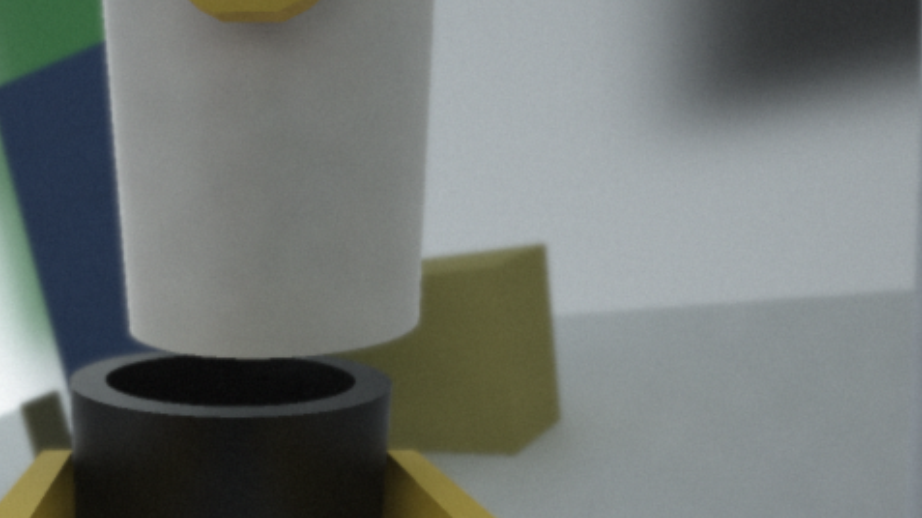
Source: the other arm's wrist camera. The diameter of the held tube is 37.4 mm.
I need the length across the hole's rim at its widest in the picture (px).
251
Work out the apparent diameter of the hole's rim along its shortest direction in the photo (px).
53
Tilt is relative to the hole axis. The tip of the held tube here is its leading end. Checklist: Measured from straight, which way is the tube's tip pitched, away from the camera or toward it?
The tip is pitched 4.4° away from the camera.
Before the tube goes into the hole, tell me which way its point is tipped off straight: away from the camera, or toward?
Away
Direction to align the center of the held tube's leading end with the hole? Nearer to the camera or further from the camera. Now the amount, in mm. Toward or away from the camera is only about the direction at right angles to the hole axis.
15.4 mm further
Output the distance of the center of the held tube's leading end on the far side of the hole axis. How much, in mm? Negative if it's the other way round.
-15.4
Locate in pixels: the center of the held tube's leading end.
(272, 319)
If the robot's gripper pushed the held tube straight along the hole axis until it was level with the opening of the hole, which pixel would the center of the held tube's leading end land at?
(269, 401)
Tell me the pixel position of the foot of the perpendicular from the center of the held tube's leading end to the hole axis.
(230, 303)
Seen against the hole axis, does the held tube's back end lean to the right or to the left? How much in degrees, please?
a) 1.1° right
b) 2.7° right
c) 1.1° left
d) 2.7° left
d
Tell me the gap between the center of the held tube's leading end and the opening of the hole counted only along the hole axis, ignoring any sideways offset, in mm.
10.9
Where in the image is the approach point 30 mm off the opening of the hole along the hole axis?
(232, 164)
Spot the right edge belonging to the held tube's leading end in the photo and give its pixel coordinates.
(416, 314)
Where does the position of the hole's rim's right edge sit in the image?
(355, 378)
